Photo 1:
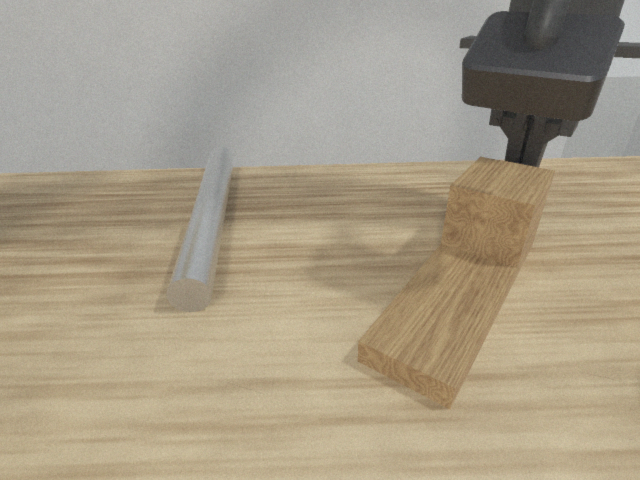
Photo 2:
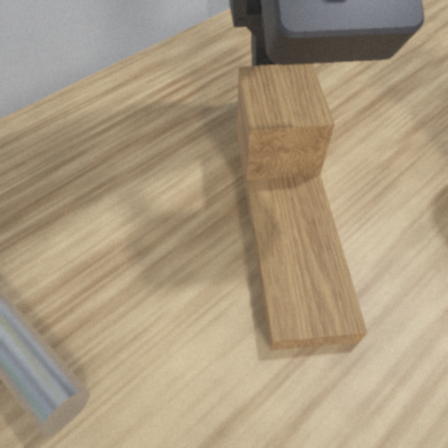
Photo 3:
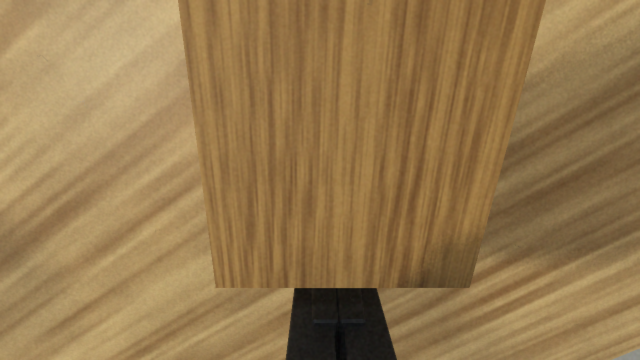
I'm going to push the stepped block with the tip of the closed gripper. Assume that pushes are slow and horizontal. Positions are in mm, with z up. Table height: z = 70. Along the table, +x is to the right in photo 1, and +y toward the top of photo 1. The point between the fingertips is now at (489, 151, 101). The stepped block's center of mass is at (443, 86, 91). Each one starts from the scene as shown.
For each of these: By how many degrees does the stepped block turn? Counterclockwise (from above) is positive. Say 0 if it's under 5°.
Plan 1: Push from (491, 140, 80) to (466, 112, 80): 0
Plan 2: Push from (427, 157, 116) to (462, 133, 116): -13
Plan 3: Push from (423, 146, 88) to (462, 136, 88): -22
